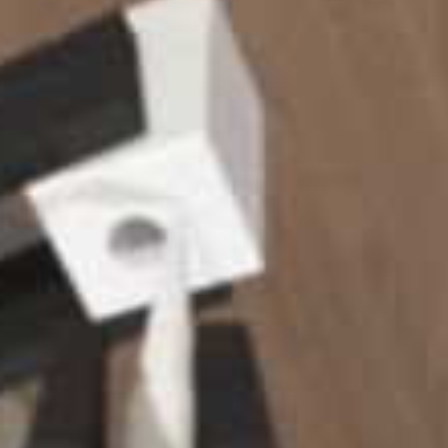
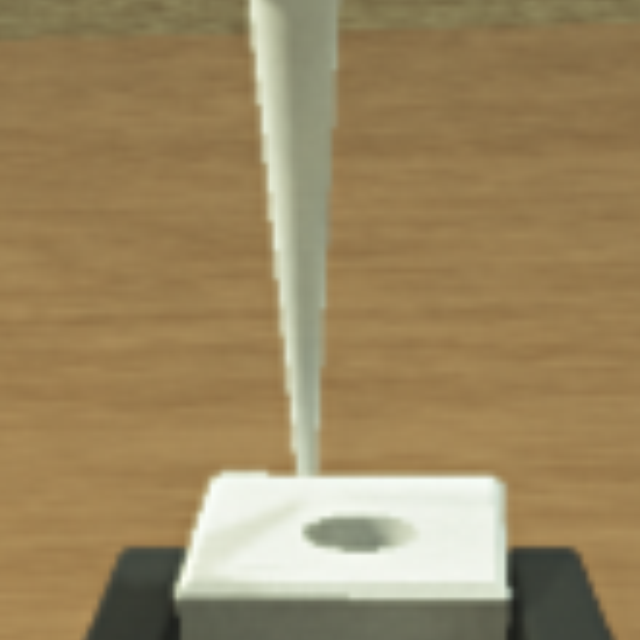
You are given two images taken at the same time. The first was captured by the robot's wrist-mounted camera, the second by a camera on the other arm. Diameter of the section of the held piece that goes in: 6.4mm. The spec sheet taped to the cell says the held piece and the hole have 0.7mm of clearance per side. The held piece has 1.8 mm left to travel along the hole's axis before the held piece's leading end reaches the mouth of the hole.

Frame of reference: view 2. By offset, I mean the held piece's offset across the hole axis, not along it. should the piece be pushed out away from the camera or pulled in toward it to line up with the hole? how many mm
pulled in toward the camera, 7.4 mm
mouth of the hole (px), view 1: (137, 242)
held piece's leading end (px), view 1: (179, 208)
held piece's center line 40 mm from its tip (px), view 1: (161, 424)
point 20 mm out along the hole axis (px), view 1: (128, 342)
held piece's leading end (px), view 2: (306, 473)
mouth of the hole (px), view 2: (360, 532)
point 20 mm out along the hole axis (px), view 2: (359, 231)
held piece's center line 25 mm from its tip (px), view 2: (297, 103)
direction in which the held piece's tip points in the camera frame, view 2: [0.02, 0.91, 0.42]
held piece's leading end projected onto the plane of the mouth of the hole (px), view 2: (307, 498)
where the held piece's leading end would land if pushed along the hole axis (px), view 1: (180, 200)

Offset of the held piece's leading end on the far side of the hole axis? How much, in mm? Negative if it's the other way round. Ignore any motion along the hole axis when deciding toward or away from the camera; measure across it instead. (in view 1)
-6.6
